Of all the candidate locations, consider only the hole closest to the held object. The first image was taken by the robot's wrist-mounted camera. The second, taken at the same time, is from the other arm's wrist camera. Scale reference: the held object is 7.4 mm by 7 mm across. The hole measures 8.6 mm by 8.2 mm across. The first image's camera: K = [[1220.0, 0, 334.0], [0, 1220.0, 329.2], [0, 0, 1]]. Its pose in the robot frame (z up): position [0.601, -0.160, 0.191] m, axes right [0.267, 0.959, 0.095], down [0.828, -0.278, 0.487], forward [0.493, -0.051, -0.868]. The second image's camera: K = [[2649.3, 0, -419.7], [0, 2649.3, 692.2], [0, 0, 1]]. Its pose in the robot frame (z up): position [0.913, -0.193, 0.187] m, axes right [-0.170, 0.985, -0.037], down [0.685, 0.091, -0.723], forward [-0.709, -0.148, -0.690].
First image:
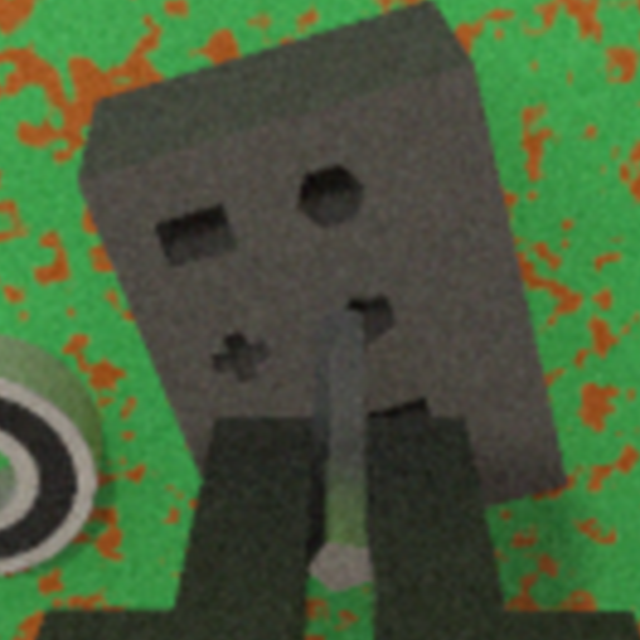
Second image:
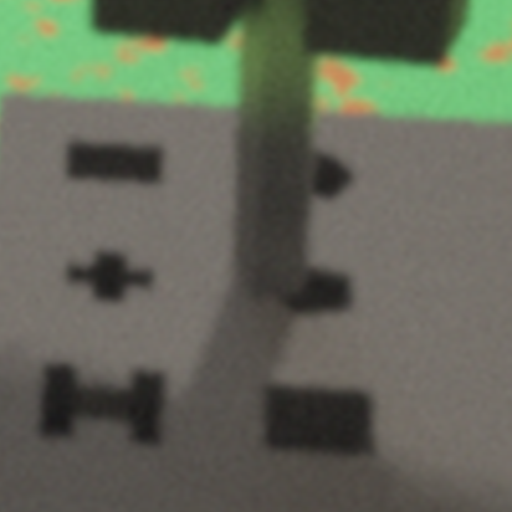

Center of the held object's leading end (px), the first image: (342, 327)
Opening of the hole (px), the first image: (368, 320)
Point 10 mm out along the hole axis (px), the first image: (376, 354)
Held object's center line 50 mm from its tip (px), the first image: (341, 555)
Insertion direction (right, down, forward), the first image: [-0.09, -0.49, 0.87]
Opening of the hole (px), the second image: (312, 289)
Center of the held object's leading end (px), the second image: (272, 278)
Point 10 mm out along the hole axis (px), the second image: (328, 202)
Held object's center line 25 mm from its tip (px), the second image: (282, 50)
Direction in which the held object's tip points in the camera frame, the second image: [0.14, 0.73, 0.67]
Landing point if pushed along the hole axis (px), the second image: (271, 284)
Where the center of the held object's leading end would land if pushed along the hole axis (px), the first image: (341, 325)

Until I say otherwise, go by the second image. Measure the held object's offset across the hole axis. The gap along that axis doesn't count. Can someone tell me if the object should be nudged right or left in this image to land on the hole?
It should be nudged right.

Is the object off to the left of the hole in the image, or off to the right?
It's off to the left.

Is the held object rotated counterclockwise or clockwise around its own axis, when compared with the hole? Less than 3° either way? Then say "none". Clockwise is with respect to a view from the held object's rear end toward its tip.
Clockwise

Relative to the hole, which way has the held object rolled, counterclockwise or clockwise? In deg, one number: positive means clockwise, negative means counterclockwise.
+9
